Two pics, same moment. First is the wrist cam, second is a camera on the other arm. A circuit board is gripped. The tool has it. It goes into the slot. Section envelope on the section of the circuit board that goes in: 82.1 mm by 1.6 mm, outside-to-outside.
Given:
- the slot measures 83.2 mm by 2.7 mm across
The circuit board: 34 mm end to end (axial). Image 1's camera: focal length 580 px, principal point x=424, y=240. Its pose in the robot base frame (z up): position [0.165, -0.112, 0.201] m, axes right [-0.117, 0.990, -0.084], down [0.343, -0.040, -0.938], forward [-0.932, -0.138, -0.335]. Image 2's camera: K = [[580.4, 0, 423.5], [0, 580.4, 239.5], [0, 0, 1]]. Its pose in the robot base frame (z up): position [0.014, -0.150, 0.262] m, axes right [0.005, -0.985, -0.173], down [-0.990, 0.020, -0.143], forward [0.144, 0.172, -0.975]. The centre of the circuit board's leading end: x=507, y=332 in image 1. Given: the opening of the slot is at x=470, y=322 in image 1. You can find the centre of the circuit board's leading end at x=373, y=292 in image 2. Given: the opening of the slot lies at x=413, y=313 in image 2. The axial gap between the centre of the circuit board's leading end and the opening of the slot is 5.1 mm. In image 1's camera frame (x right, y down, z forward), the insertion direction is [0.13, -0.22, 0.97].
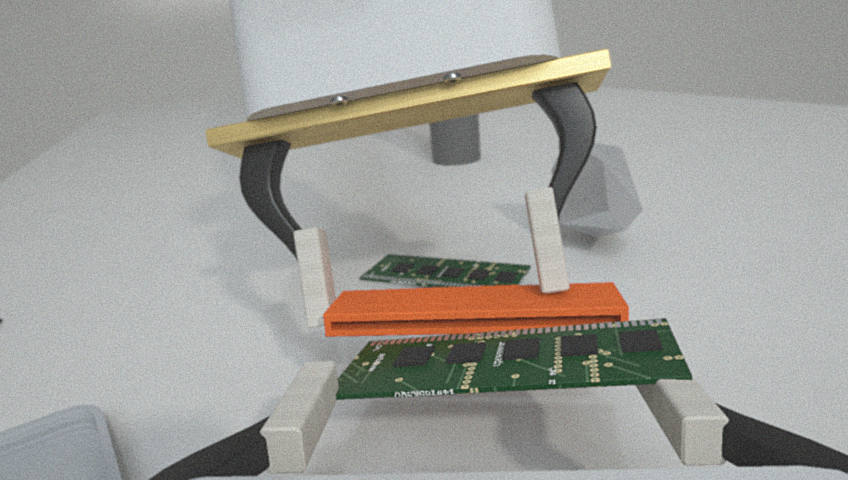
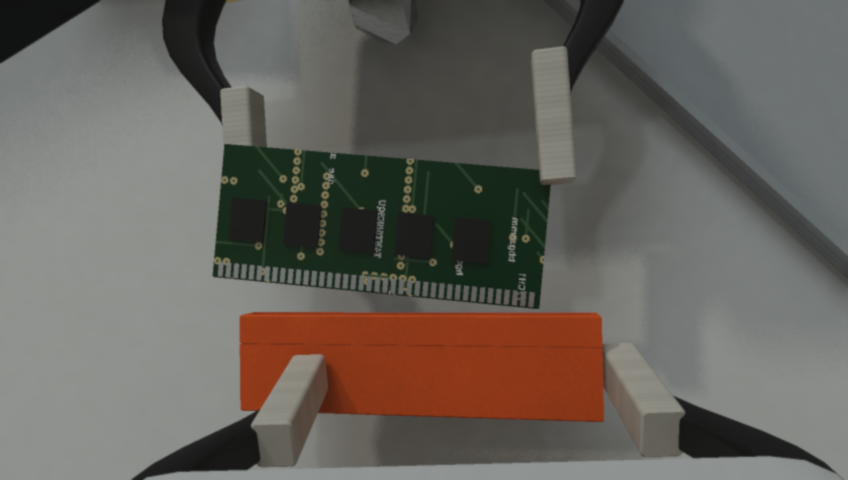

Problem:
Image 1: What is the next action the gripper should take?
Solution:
Tilt the circuit board's rear end 6 degrees to the right, pivoting on its leading end. Turn it 6 degrees clockwise, as seen from its rear end. Move the circuit board 10.5 mm to the left. Then guide it straight in.
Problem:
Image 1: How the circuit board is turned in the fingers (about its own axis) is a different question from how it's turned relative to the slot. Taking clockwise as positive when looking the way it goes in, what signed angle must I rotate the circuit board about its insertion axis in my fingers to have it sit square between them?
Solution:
6°
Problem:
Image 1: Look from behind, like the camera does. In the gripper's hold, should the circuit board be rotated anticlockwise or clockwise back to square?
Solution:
It should be rotated clockwise by 6 degrees.
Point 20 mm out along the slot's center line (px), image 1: x=467, y=350
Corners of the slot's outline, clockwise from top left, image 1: x=333, y=321, x=617, y=314, x=617, y=323, x=334, y=330
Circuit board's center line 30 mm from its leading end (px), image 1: x=495, y=381
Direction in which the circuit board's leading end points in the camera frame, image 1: [0.24, -0.22, 0.95]
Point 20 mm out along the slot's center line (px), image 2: x=412, y=231
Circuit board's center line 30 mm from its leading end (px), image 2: x=384, y=172
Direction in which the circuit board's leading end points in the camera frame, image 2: [-0.09, 1.00, 0.00]
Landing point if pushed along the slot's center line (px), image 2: x=373, y=313
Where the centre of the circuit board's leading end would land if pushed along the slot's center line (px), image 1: x=507, y=326
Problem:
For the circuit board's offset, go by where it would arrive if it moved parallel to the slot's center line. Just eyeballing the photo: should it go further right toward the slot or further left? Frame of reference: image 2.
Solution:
It should go further right.
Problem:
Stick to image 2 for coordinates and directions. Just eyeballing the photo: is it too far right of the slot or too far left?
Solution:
It's too far left.
